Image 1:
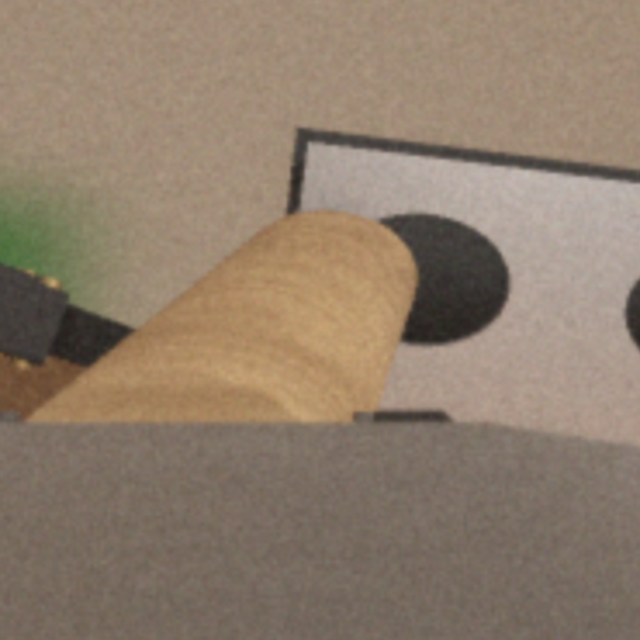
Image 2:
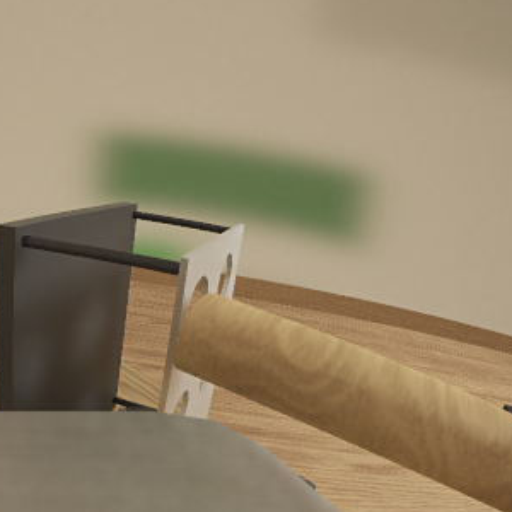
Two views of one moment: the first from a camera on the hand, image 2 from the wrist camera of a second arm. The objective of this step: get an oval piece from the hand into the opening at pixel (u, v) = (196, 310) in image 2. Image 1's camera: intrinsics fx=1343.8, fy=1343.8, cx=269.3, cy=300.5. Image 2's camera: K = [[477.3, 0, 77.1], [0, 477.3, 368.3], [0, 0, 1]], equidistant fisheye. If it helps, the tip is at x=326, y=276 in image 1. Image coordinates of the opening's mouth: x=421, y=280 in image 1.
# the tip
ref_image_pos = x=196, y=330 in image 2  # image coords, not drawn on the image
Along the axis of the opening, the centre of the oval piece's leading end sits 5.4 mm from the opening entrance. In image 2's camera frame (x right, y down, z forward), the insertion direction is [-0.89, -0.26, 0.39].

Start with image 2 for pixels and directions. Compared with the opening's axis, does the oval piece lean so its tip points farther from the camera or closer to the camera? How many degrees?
farther, 7.6 degrees

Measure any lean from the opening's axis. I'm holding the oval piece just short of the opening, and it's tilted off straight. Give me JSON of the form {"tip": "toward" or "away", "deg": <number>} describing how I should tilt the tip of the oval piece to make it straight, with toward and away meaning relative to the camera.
{"tip": "toward", "deg": 7.6}

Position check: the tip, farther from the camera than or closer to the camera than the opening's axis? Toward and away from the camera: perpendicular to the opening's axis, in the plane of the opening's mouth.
closer

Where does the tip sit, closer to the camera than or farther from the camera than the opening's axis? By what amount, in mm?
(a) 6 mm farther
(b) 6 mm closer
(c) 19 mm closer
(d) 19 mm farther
c

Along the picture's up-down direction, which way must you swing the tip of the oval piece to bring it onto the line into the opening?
Downward

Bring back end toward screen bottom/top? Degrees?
Toward screen top, 6.0°

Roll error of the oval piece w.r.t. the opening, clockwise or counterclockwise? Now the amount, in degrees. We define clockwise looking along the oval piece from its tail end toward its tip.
counterclockwise, 7.1 degrees
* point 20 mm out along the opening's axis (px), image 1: x=432, y=294
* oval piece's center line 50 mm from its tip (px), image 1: x=291, y=325
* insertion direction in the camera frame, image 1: [0.00, -0.15, 0.99]
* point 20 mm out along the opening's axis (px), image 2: x=243, y=321
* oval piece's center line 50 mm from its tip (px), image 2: x=323, y=380
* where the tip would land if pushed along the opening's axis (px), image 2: x=183, y=327
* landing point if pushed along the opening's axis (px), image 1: x=325, y=273
